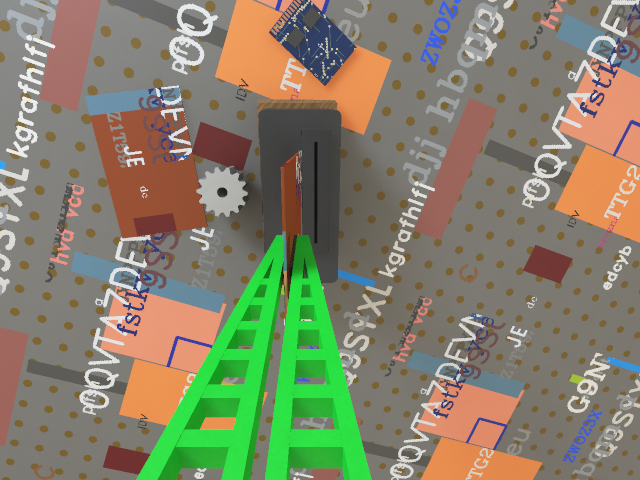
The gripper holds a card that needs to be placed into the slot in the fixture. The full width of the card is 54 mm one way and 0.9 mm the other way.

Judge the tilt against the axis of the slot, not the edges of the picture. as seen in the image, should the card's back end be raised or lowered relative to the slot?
it should be lowered.

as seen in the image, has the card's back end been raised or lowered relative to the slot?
it's been raised.

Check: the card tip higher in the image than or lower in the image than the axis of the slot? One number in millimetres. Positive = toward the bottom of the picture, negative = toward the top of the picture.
2.1

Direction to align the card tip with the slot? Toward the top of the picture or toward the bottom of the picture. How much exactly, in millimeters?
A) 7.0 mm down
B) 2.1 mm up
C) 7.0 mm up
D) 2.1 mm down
B
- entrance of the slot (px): (316, 195)
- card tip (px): (301, 207)
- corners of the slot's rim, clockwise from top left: (314, 143), (317, 143), (317, 242), (314, 242)
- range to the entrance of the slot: 19.7 cm
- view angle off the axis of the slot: 14°
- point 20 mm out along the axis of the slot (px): (319, 205)
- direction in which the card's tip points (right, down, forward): [0.00, -0.28, 0.96]

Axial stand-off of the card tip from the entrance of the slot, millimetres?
Unclear from nearly end-on: roughly 6 to 27 mm. A side view would help.
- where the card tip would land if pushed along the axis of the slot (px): (299, 199)
